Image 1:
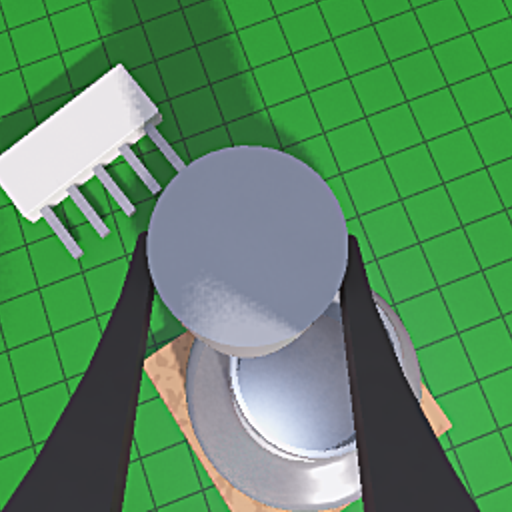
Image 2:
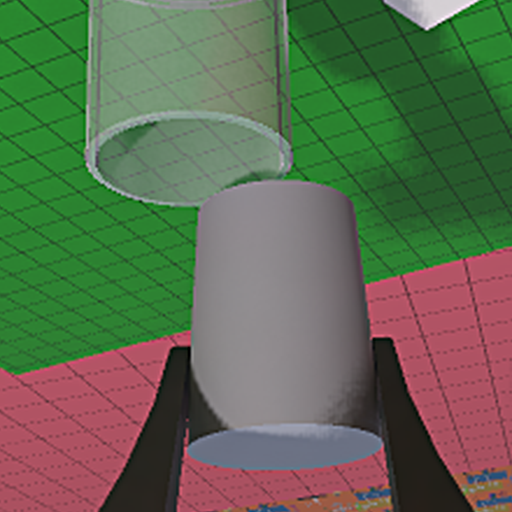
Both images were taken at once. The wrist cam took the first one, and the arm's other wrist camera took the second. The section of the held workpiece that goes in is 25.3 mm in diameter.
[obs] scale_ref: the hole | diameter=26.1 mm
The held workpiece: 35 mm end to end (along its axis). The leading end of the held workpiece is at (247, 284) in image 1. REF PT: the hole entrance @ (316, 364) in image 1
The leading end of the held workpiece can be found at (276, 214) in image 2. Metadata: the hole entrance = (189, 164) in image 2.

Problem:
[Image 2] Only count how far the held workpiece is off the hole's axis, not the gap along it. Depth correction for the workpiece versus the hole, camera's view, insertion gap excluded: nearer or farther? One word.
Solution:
nearer

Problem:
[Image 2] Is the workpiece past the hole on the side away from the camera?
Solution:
Yes
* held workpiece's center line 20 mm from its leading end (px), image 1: (247, 262)
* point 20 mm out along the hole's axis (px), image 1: (325, 352)
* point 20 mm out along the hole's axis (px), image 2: (190, 298)
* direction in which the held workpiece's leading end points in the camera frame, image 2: [-0.03, -0.93, 0.36]
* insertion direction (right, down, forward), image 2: [-0.03, -0.93, 0.36]
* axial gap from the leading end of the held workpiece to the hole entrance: 2.7 mm
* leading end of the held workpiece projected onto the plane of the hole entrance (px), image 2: (275, 197)
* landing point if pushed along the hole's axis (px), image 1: (247, 287)

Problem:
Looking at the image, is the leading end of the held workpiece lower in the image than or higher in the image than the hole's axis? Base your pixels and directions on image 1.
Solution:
higher

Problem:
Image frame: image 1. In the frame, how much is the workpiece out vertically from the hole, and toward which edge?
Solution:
12.4 mm, toward the top edge
